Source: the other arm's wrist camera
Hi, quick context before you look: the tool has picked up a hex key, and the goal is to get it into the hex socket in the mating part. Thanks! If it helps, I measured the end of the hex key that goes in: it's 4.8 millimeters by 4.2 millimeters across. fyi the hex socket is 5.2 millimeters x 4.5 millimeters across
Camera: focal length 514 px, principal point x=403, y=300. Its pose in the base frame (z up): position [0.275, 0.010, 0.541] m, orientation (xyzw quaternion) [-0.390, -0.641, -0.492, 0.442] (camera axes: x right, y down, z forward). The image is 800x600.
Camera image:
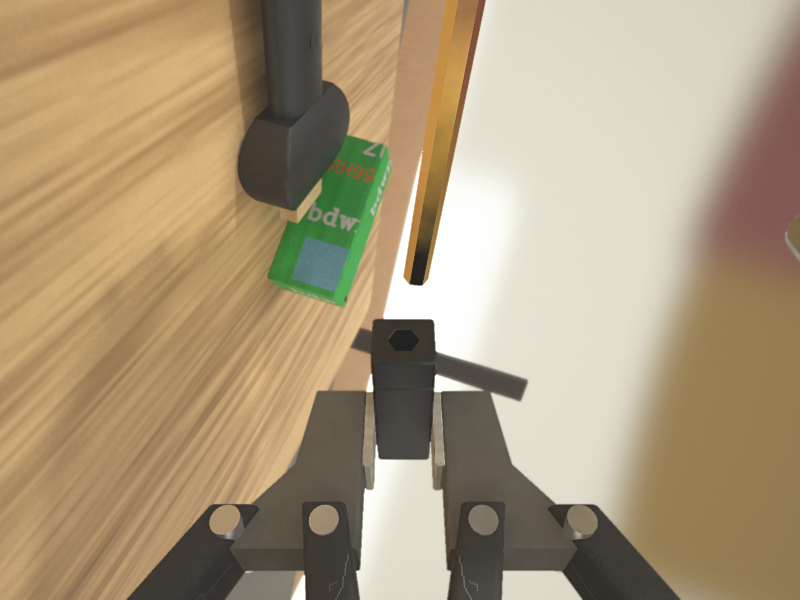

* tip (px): x=415, y=279
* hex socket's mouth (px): x=403, y=339
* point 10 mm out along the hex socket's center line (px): x=403, y=297
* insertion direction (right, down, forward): [0.00, 0.69, 0.72]
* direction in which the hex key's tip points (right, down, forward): [-0.12, 0.71, 0.69]
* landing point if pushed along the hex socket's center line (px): x=415, y=284
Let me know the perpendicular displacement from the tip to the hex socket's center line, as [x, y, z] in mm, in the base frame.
[11.2, -7.0, 1.8]
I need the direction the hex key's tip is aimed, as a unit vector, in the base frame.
[0.57, 0.82, 0.01]
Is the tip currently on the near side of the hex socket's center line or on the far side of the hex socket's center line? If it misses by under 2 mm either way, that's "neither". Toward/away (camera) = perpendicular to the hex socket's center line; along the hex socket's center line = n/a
far side
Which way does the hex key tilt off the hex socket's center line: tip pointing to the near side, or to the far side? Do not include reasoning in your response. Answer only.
near side
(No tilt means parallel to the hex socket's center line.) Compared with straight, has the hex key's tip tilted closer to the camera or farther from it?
Closer to the camera.
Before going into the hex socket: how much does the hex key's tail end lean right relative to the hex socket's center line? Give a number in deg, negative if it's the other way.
7
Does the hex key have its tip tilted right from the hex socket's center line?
no
